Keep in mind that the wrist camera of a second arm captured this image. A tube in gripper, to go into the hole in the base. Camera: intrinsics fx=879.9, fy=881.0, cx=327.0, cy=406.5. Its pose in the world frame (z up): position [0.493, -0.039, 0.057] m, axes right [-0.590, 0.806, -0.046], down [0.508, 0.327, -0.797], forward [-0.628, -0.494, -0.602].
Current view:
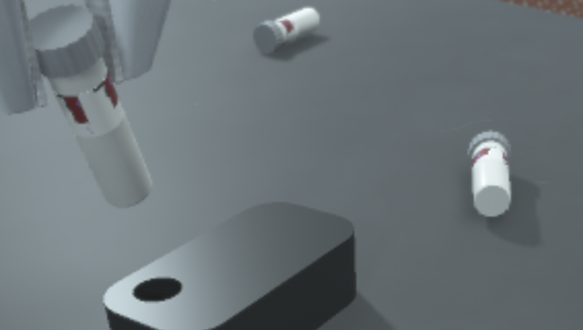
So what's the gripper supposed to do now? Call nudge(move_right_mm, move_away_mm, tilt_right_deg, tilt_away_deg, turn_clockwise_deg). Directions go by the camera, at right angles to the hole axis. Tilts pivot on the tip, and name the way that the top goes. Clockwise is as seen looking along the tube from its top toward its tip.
nudge(2.4, -3.8, 10, 17, 0)
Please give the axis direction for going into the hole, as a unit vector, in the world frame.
[0.00, 0.00, -1.00]
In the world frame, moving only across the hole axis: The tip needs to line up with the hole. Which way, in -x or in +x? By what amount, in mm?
0.5 mm +x
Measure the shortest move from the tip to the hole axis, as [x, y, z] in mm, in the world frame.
[0.5, 4.4, 0.0]
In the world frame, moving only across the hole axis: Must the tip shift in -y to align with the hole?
No
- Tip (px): [128, 191]
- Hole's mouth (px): [157, 289]
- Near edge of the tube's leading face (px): [132, 205]
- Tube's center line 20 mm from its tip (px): [99, 123]
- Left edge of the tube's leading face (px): [107, 197]
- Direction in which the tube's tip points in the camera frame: [0.14, 0.55, 0.82]
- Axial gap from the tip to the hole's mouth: 25.2 mm
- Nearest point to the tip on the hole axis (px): [140, 195]
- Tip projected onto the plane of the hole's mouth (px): [146, 284]
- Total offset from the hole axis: 4.5 mm
